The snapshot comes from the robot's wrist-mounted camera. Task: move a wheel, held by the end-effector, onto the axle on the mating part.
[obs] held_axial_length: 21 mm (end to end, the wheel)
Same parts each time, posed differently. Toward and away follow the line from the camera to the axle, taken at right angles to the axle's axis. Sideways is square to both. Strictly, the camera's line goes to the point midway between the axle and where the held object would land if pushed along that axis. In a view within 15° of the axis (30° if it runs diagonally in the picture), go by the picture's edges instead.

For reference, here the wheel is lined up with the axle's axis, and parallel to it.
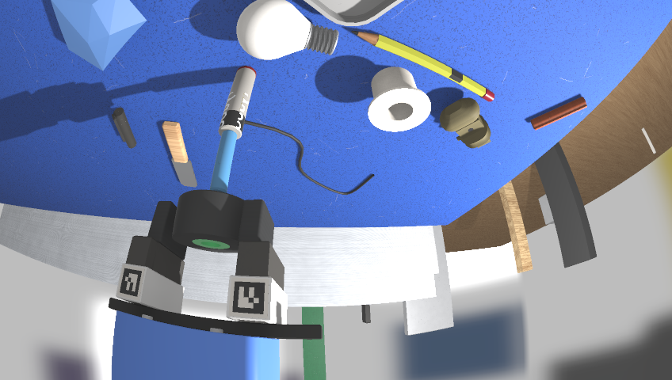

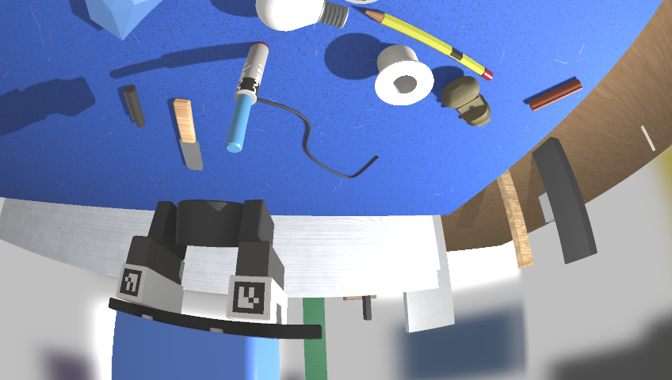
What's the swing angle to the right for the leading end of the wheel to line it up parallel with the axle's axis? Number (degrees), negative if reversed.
5.8
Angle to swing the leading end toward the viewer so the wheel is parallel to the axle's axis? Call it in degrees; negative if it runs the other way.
-13.8
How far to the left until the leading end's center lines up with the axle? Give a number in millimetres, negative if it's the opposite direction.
-4.4
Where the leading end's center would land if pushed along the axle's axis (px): (224, 154)
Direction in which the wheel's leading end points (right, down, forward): [-0.02, -0.98, 0.18]

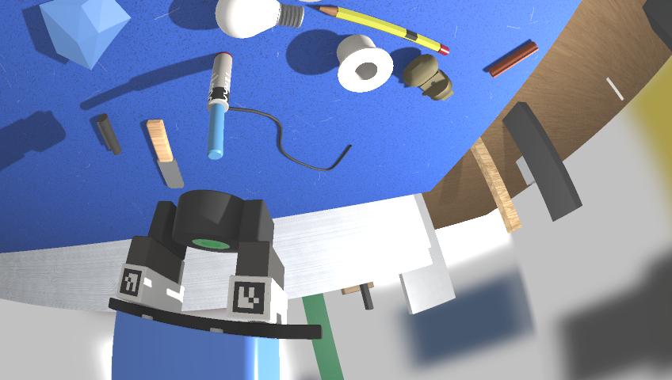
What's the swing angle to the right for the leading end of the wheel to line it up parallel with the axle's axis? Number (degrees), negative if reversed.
-10.1
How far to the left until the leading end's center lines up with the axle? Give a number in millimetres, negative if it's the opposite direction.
0.5
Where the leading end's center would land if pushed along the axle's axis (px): (215, 157)
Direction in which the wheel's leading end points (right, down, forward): [-0.04, -0.90, 0.43]

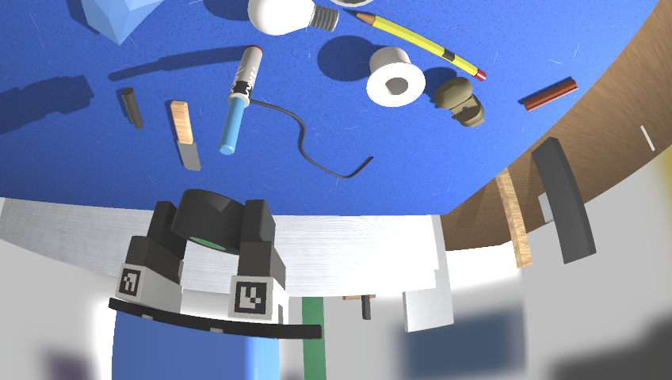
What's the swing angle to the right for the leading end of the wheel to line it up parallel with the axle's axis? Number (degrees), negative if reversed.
-9.9
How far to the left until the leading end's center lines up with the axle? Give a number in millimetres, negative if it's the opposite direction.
1.7
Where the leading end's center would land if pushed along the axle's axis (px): (228, 153)
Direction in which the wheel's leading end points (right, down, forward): [0.16, -0.89, 0.43]

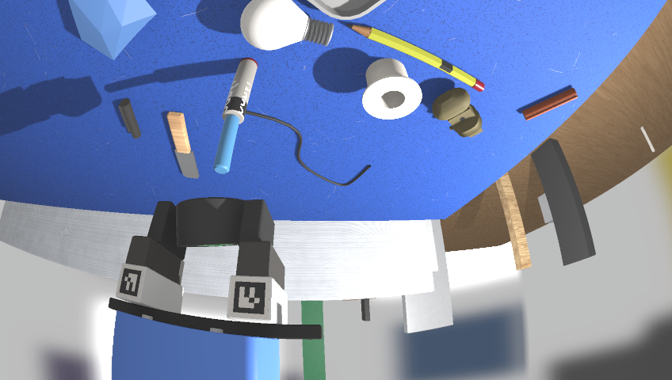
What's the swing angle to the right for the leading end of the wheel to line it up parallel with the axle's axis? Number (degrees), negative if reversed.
10.4
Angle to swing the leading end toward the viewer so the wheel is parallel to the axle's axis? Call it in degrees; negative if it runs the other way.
-9.2
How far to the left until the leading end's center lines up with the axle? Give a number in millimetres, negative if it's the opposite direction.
-0.8
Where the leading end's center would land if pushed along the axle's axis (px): (220, 166)
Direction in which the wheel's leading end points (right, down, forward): [-0.12, -0.97, 0.21]
